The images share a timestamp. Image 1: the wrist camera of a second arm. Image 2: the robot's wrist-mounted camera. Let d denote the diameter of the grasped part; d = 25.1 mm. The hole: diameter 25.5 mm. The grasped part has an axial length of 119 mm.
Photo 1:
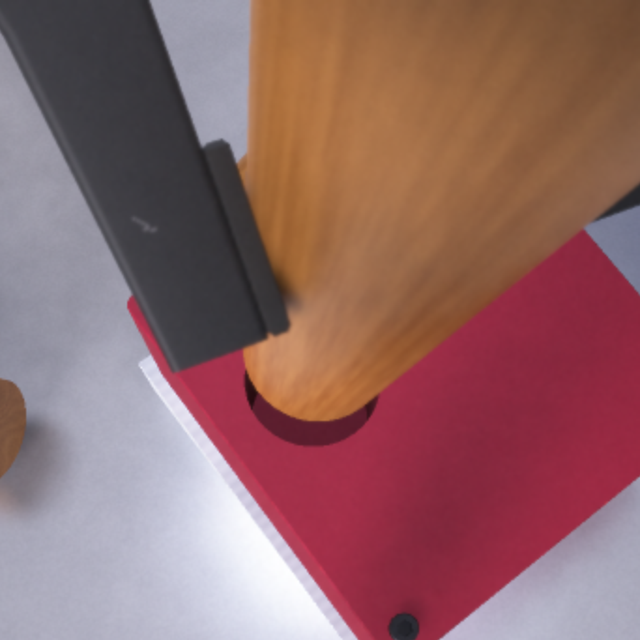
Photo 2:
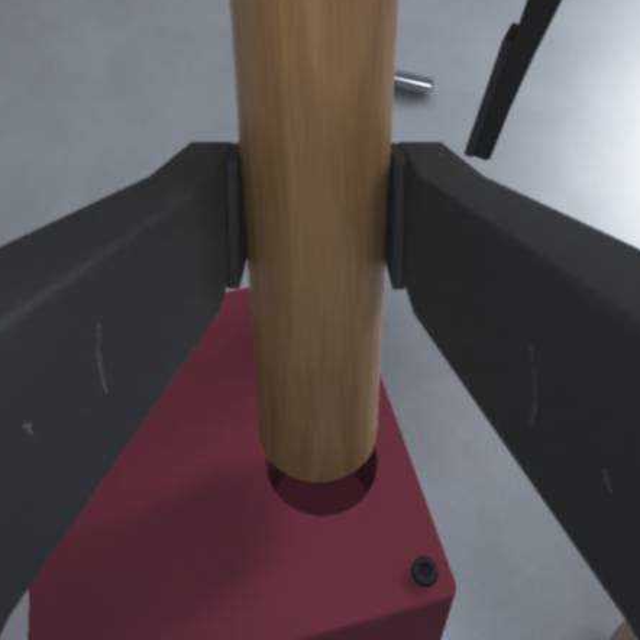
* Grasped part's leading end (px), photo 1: (317, 347)

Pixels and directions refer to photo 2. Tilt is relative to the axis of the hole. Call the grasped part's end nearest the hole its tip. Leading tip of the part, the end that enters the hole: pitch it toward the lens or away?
Away

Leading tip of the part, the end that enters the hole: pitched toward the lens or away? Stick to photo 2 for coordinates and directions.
Toward the lens
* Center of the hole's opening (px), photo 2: (321, 457)
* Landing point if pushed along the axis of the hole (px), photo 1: (315, 374)
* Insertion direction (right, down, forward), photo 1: [-0.10, 0.22, 0.97]
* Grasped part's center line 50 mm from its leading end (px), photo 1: (363, 254)
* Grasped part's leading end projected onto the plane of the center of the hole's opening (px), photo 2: (317, 461)
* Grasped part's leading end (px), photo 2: (317, 428)
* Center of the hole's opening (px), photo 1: (313, 380)
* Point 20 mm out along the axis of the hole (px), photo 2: (321, 411)

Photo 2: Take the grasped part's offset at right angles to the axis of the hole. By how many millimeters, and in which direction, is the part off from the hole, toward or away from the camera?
0.9 mm toward the camera
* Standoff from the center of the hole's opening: 14.8 mm
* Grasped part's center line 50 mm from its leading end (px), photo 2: (315, 247)

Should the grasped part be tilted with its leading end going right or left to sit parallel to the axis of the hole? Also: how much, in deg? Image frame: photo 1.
Right, 5°

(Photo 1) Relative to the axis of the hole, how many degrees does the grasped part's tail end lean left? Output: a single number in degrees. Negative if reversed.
-5
